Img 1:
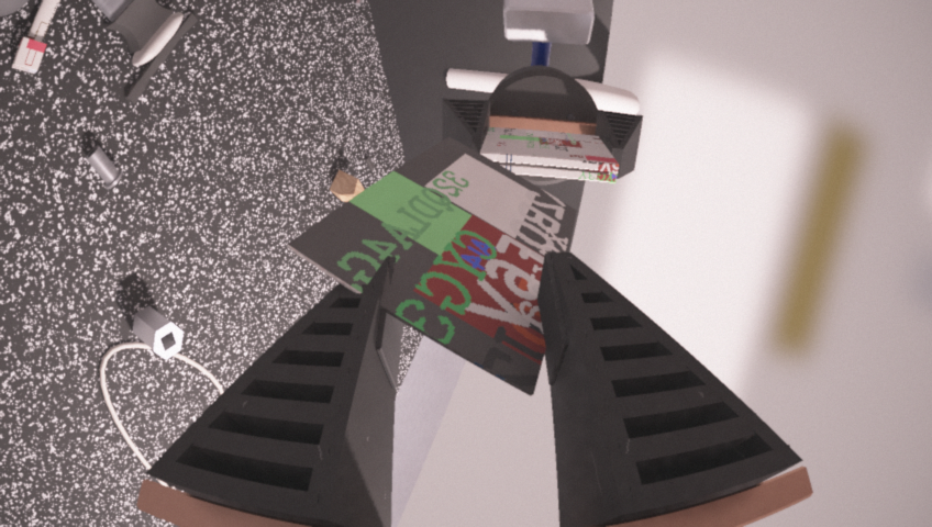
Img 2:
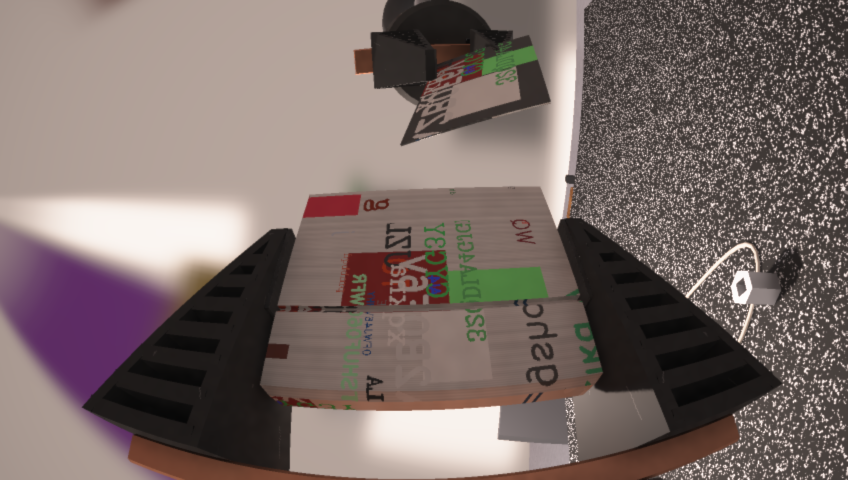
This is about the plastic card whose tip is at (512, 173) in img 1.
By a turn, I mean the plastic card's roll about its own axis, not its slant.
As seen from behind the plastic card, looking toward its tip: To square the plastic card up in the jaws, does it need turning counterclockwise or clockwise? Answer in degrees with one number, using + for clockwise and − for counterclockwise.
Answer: -26.0

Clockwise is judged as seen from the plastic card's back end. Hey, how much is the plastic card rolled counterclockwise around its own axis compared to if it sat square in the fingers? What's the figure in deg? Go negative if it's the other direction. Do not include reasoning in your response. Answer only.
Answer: -26.0
